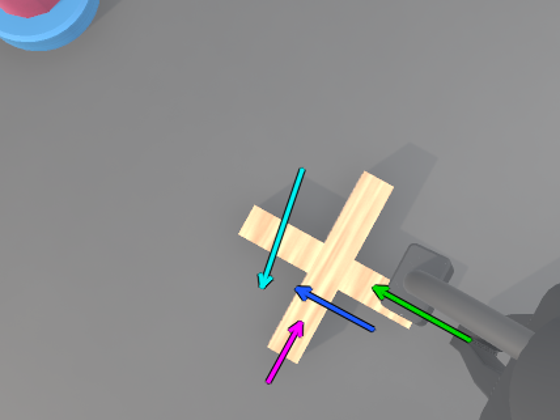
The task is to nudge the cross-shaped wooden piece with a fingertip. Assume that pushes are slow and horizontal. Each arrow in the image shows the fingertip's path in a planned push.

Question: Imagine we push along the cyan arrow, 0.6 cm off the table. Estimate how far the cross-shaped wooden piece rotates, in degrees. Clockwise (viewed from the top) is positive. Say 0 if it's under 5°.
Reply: -41
